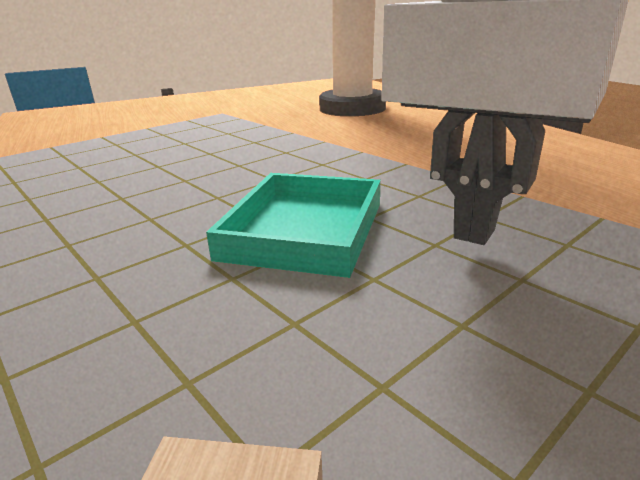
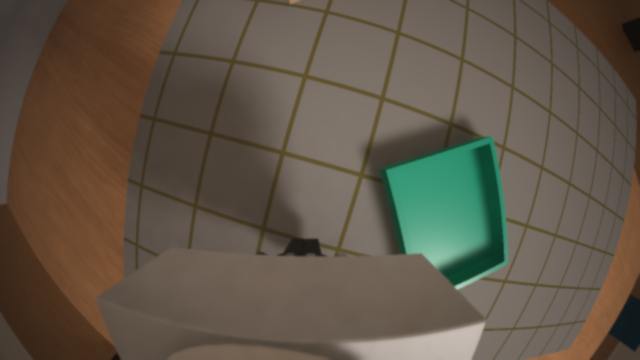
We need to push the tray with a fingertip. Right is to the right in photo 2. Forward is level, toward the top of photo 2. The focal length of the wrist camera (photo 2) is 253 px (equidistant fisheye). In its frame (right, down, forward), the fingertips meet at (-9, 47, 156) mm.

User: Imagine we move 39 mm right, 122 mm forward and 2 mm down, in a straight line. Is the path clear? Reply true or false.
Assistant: true
